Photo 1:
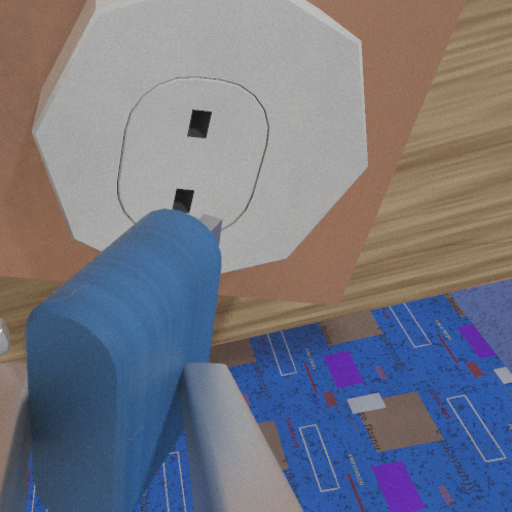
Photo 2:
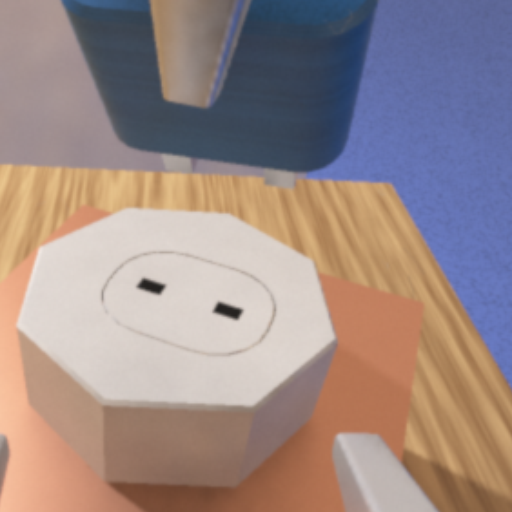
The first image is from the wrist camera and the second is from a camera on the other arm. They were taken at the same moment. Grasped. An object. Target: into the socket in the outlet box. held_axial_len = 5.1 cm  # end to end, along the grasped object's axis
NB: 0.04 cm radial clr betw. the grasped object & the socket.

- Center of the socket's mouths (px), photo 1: (190, 164)
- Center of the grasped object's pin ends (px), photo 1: (206, 275)
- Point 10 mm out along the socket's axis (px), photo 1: (196, 182)
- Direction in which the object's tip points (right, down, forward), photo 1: [0.52, -0.41, 0.75]
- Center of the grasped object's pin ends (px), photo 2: (230, 172)
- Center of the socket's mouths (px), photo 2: (188, 298)
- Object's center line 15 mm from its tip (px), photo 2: (226, 131)
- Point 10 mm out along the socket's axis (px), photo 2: (192, 268)
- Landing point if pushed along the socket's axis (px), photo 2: (210, 306)
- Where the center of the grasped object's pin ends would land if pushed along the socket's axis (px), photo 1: (184, 185)

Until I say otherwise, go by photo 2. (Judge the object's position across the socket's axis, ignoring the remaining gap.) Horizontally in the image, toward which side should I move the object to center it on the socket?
The left.

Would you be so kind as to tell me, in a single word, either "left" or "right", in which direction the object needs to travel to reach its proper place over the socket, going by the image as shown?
left

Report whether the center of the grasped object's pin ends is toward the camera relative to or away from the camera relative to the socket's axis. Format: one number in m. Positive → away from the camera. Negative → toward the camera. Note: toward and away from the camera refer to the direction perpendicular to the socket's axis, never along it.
-0.0022

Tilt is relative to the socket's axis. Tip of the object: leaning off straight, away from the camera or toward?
Away

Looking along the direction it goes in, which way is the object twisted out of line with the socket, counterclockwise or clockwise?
It's twisted 6° counterclockwise out of line.

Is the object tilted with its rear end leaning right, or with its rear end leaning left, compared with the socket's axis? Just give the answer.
Left

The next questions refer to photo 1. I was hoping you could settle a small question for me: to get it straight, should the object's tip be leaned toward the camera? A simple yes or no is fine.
Yes

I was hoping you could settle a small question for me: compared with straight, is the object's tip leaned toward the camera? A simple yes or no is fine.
No

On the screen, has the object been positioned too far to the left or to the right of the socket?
It has been positioned too far to the left.

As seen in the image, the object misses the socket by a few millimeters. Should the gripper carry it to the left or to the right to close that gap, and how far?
To the right, 3.0 mm

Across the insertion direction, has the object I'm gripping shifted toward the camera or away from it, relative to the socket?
It has shifted away from the camera.

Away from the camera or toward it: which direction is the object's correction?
Toward the camera.
